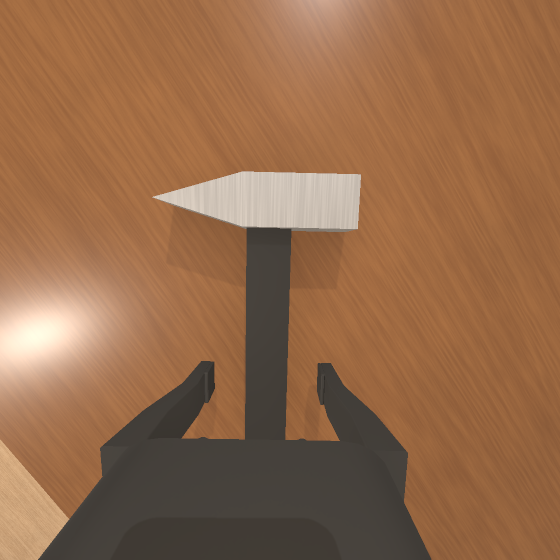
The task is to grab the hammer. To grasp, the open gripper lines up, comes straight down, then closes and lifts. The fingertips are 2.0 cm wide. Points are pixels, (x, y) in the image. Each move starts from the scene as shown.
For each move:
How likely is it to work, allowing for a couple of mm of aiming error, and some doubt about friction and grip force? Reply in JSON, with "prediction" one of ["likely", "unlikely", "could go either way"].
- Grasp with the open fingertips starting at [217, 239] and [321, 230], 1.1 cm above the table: {"prediction": "unlikely"}
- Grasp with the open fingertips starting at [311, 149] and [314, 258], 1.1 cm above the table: {"prediction": "likely"}
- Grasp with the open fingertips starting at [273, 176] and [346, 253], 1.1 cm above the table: {"prediction": "unlikely"}
